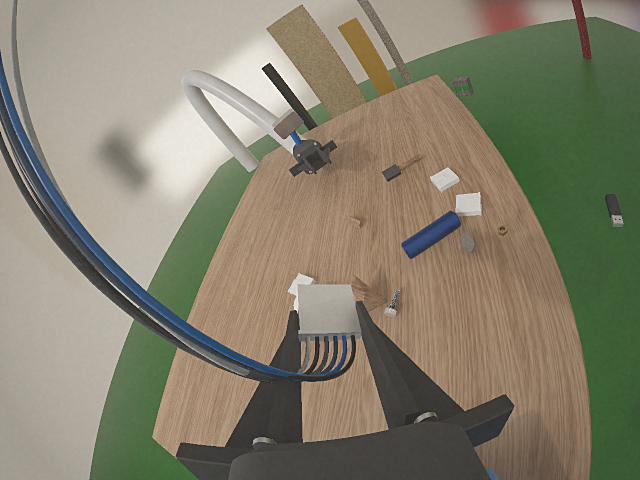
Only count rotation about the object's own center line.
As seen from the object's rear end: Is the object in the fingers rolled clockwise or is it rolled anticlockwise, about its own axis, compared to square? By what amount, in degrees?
13 degrees clockwise
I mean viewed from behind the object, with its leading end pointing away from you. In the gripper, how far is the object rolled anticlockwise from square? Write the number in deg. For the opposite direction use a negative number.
-13
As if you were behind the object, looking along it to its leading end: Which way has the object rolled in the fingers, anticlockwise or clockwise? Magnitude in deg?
13 degrees clockwise
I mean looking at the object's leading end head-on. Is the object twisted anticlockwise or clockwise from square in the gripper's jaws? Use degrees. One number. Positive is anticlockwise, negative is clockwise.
13
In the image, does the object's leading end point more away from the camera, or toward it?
Away
